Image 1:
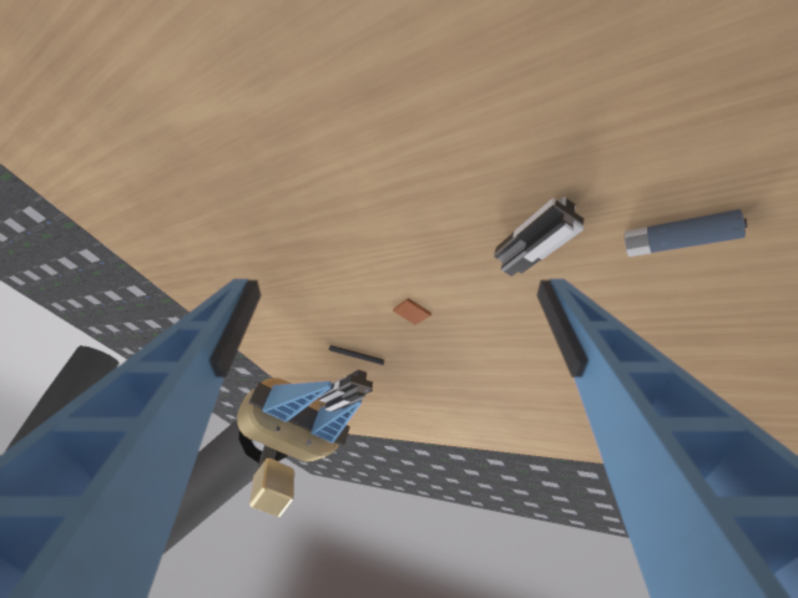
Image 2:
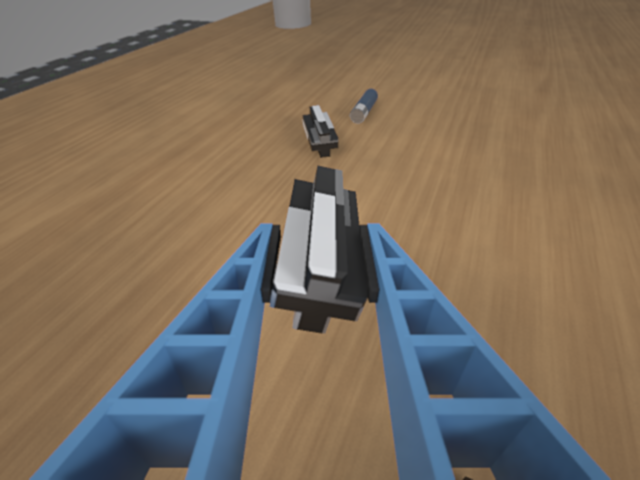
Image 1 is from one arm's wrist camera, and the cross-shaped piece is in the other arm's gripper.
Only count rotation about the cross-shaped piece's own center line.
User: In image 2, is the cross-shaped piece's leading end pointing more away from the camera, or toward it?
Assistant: Away
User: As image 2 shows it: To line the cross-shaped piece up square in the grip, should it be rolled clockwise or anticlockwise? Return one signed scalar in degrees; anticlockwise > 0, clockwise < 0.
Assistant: 12
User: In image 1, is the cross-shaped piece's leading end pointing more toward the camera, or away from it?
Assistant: Toward
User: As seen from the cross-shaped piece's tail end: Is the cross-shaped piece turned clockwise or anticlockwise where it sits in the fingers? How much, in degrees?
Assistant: Clockwise, 12°
